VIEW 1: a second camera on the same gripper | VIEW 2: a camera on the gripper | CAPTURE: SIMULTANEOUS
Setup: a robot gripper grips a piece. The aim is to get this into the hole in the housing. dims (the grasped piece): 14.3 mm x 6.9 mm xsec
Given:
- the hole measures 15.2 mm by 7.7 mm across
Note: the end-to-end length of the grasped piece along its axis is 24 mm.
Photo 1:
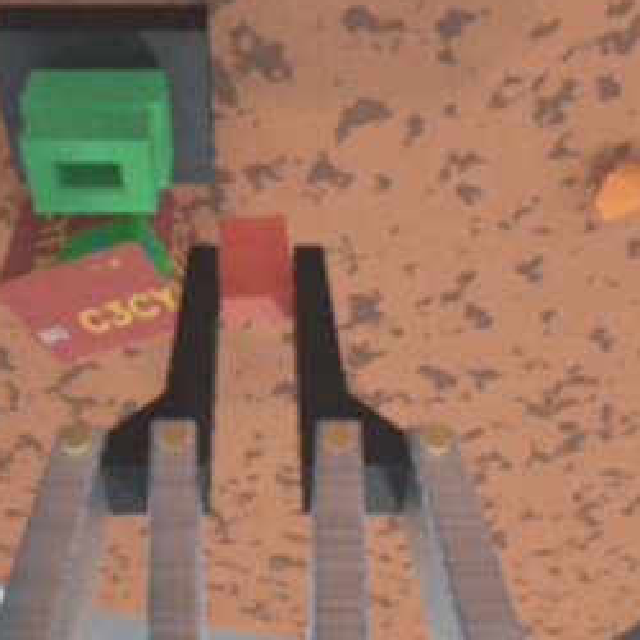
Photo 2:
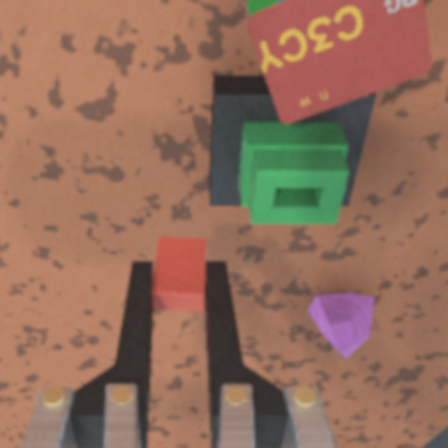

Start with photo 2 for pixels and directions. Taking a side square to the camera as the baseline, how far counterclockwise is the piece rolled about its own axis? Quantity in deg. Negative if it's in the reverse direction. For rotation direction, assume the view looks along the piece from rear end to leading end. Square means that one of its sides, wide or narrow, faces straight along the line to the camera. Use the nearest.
3

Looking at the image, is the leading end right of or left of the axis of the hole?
left

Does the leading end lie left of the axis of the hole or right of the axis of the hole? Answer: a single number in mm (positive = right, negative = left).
-38.3

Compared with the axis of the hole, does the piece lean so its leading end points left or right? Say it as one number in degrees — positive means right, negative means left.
3

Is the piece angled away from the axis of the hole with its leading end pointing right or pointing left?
right
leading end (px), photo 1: (251, 227)
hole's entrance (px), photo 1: (89, 178)
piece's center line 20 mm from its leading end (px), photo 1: (256, 294)
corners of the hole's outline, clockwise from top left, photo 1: (54, 165), (119, 165), (123, 191), (59, 191)
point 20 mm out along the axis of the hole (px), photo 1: (75, 235)
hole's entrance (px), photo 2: (298, 199)
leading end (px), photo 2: (182, 245)
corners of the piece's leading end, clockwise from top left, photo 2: (158, 236), (206, 237), (205, 254), (159, 253)
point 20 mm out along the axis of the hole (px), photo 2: (308, 238)
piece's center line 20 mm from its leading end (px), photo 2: (178, 292)
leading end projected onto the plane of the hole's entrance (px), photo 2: (182, 205)
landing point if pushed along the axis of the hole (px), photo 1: (251, 170)

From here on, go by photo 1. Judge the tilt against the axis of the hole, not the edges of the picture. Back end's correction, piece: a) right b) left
b

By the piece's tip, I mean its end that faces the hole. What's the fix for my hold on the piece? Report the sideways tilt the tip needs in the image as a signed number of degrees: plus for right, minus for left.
3°

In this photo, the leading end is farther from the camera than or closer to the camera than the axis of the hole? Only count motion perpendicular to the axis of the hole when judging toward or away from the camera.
closer
